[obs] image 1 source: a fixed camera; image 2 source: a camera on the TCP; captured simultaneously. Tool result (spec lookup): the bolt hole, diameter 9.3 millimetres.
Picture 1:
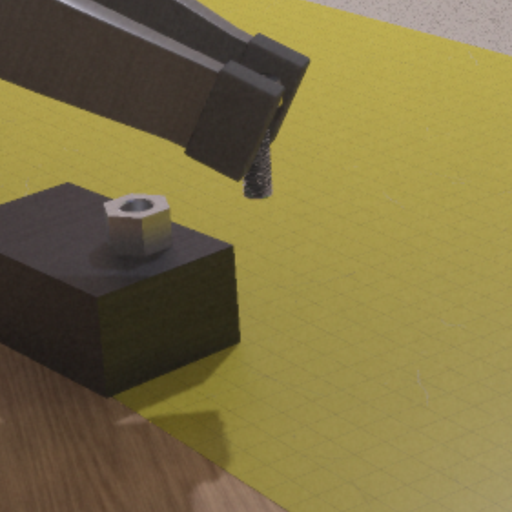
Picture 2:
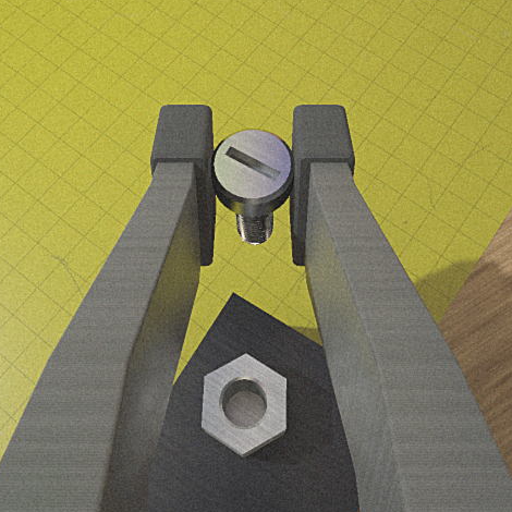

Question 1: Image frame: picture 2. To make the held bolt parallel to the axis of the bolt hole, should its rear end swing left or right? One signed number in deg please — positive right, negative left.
1
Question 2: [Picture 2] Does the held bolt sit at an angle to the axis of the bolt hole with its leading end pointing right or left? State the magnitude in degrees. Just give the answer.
1 degree right
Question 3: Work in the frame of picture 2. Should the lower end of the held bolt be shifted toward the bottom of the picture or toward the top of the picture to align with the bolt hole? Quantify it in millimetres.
35.6 mm down
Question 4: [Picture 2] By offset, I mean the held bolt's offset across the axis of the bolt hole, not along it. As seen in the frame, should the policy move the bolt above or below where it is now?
Below
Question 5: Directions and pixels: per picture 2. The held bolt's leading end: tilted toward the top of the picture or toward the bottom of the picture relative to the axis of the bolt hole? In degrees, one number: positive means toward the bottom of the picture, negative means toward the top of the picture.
0
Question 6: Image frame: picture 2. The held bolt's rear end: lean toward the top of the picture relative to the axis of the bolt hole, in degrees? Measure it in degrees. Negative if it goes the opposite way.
0
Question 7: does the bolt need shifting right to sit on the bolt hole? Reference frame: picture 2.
no
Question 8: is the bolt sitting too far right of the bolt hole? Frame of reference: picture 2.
yes
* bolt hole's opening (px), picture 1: [136, 205]
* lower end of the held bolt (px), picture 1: [258, 195]
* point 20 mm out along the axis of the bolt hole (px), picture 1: [130, 136]
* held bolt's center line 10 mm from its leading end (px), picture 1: [256, 159]
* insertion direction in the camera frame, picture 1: [0.09, 0.95, 0.28]
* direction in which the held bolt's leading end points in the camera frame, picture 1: [0.08, 0.96, 0.28]
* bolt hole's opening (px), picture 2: [244, 402]
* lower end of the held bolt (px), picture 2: [255, 228]
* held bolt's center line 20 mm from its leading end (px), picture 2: [253, 190]
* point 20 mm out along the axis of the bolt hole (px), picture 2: [242, 387]
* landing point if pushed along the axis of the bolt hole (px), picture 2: [255, 237]
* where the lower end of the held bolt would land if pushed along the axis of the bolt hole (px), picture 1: [259, 215]
